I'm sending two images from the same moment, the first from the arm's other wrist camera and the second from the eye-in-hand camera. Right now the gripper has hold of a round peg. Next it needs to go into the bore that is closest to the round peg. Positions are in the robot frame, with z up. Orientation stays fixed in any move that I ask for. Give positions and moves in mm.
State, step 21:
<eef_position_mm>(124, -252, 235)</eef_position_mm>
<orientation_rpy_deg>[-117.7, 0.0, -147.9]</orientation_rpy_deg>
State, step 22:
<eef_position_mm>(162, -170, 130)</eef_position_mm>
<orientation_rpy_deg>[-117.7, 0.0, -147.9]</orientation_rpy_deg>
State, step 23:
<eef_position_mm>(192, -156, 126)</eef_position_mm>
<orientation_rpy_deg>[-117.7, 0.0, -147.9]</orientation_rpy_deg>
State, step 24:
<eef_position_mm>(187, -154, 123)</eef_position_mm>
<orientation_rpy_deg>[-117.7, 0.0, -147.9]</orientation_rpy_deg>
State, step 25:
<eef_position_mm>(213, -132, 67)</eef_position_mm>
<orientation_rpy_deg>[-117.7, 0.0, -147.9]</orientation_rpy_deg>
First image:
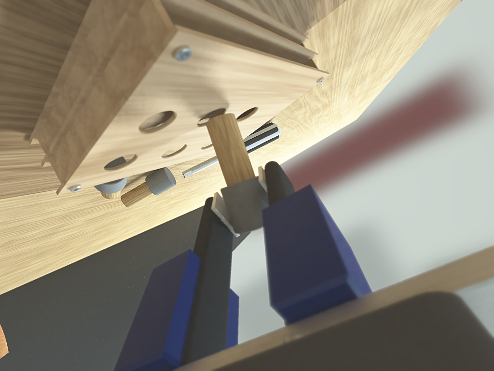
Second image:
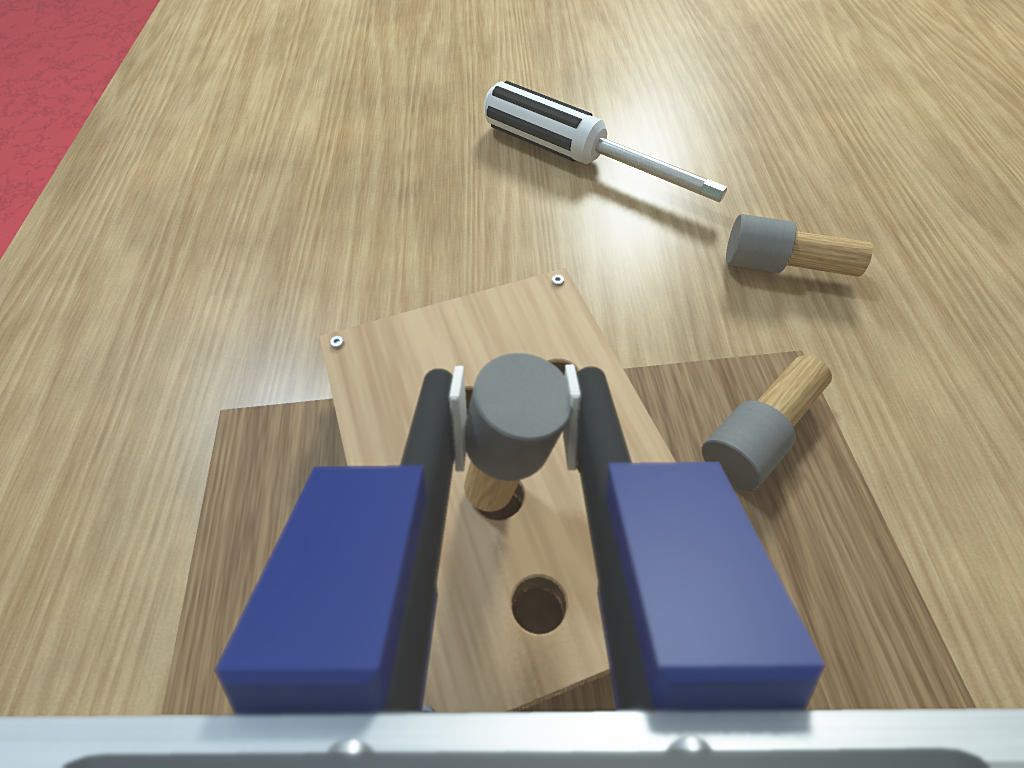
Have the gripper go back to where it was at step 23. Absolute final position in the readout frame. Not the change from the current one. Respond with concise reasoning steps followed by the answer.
Now at (213, -132, 67)
Move by (-21, -24, 59)
x: 213 - 21 = 192
y: -132 - 24 = -156
z: 67 + 59 = 126
Answer: (192, -156, 126)
